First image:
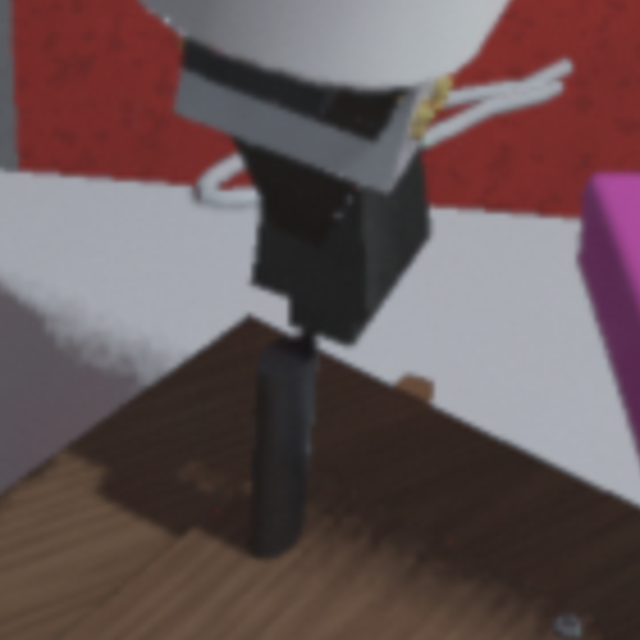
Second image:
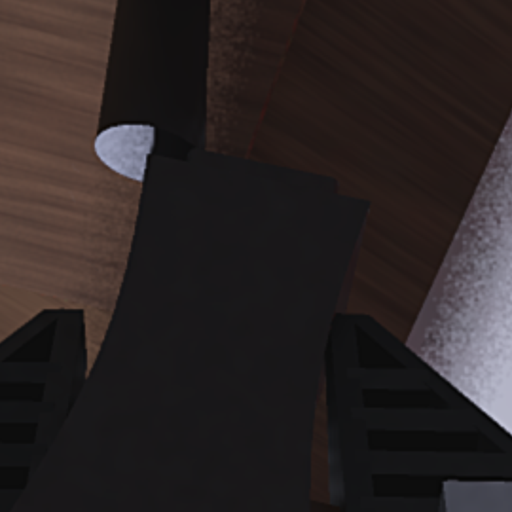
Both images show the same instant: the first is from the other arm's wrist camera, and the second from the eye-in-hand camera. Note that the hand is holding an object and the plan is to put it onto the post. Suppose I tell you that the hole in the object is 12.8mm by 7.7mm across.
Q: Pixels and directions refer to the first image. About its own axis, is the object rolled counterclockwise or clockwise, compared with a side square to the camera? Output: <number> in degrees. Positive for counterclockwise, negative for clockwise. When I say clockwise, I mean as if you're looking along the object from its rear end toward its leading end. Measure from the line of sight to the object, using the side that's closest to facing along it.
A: -27
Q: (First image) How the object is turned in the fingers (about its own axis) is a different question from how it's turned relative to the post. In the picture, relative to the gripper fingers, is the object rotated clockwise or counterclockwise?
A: It's rotated clockwise.
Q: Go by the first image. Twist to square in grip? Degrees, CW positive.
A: -8°
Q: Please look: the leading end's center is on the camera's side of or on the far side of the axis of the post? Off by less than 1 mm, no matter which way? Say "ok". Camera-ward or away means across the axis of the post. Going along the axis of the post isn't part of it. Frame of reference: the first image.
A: Far side
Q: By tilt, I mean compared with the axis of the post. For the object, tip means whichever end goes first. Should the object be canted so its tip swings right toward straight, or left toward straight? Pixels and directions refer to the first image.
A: Left
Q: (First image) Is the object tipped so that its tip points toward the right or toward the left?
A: Its tip points toward the right.
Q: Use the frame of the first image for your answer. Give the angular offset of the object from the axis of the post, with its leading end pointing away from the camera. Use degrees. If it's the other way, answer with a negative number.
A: +8
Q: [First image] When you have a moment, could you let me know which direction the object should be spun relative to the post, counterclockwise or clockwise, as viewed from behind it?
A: Clockwise
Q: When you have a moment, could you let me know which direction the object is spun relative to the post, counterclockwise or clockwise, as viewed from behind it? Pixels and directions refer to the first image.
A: Counterclockwise
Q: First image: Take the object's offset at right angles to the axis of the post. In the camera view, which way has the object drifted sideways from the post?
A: To the right
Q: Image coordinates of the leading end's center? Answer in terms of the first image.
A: (343, 305)
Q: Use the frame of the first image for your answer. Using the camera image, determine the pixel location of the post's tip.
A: (288, 353)
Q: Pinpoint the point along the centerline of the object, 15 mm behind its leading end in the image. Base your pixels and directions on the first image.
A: (342, 233)
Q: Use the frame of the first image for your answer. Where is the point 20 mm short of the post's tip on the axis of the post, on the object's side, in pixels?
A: (296, 245)
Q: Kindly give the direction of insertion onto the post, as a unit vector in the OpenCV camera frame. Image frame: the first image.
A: [-0.06, 0.84, 0.54]
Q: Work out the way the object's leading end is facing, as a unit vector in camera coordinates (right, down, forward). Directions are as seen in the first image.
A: [0.03, 0.76, 0.65]
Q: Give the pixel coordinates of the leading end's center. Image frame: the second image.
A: (256, 205)
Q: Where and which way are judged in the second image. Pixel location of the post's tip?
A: (149, 155)
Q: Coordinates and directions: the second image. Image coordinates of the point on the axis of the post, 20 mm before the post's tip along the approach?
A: (139, 266)
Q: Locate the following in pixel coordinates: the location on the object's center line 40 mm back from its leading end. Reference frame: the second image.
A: (192, 454)
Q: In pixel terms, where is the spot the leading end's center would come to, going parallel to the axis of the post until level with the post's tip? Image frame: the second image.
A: (256, 191)
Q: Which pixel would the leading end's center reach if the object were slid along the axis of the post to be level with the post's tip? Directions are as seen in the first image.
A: (342, 318)
